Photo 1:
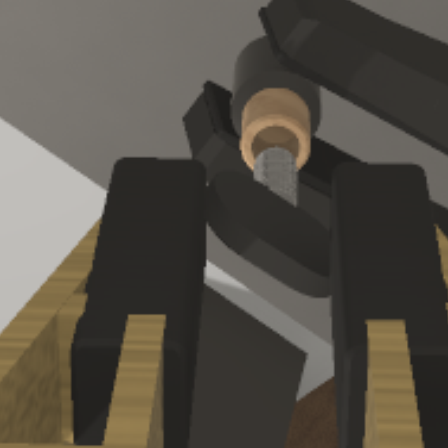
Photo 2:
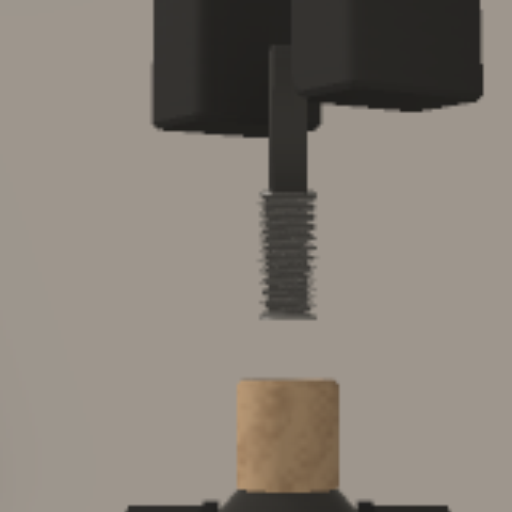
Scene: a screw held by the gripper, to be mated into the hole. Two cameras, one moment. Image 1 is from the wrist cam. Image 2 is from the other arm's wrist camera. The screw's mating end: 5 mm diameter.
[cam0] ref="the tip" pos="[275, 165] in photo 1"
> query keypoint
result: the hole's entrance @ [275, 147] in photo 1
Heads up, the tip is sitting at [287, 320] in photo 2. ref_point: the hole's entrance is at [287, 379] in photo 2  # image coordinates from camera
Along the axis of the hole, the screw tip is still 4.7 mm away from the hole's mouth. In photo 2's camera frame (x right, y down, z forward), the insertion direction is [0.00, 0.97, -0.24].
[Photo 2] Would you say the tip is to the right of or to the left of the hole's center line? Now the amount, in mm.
0.0 mm

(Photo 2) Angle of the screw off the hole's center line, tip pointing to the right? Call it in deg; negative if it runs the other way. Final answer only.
0
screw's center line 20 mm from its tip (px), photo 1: [274, 253]
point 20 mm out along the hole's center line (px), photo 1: [274, 230]
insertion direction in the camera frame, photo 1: [0.02, -0.38, 0.93]
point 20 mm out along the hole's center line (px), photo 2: [287, 132]
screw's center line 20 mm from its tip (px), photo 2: [287, 76]
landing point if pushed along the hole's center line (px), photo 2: [287, 379]
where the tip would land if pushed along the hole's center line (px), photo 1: [275, 147]
